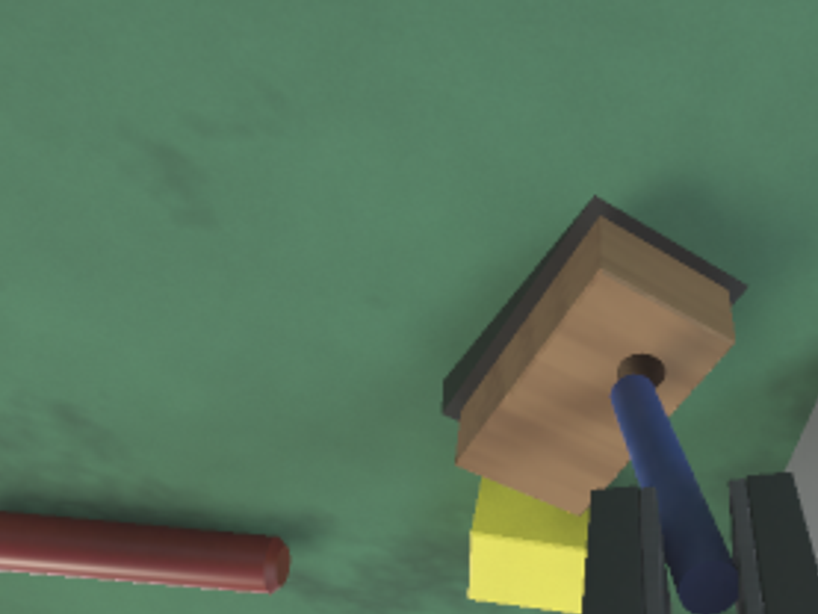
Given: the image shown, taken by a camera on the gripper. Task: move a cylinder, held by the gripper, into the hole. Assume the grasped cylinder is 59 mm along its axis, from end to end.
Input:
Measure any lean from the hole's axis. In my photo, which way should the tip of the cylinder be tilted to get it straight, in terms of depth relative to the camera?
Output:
Toward the camera
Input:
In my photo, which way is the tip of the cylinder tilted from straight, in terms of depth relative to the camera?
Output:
Away from the camera
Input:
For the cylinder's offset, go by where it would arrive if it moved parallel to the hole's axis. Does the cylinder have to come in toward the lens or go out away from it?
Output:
in
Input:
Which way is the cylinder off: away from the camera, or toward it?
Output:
away
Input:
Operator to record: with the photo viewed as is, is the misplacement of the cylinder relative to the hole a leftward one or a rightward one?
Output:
Leftward
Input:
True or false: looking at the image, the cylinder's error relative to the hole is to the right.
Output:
False
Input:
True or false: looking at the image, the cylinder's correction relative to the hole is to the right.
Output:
True
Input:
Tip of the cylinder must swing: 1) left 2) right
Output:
2
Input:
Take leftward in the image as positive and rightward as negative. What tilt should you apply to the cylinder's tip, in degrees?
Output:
-7°
